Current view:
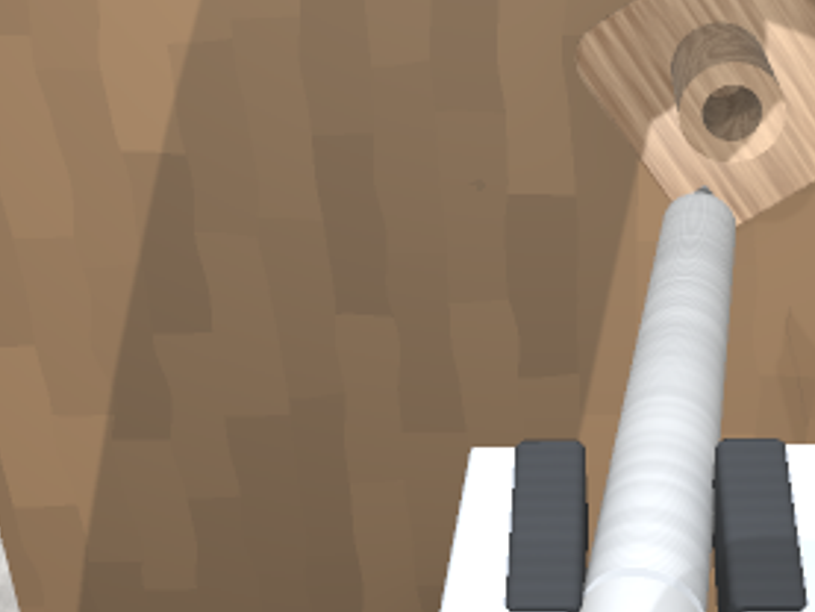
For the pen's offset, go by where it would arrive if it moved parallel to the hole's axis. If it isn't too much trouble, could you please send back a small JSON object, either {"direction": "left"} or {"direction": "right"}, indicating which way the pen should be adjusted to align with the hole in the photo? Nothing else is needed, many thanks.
{"direction": "right"}
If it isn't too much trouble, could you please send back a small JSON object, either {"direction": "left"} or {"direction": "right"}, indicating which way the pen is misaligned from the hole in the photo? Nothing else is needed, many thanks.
{"direction": "left"}
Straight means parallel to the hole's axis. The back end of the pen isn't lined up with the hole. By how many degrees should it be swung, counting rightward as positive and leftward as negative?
+8°
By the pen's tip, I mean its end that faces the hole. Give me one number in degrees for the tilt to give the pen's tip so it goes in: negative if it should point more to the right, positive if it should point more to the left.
+8°
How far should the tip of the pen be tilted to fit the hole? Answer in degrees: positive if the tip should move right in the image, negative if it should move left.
-8°
